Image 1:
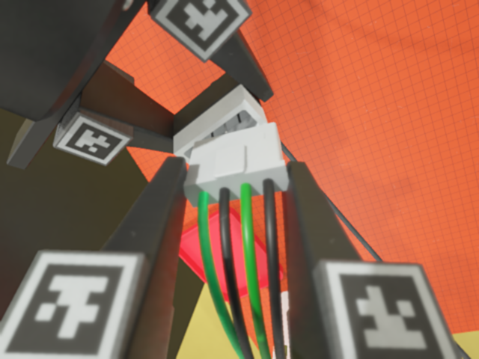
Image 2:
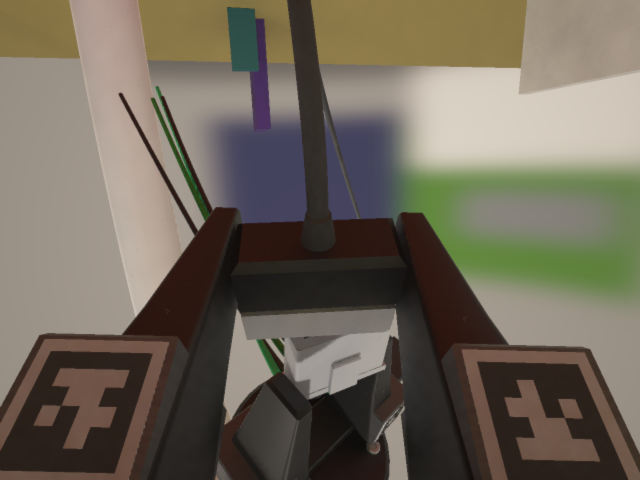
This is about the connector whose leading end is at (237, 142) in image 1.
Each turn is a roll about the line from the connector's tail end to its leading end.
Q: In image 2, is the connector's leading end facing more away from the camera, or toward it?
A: toward
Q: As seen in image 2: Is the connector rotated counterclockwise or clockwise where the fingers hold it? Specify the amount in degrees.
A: 19° clockwise
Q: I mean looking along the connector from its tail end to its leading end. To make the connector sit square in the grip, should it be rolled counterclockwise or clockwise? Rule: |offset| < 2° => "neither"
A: clockwise
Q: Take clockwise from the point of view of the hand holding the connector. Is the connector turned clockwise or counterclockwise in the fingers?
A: counterclockwise
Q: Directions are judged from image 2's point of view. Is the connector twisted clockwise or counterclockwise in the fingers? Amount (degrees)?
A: 19° clockwise
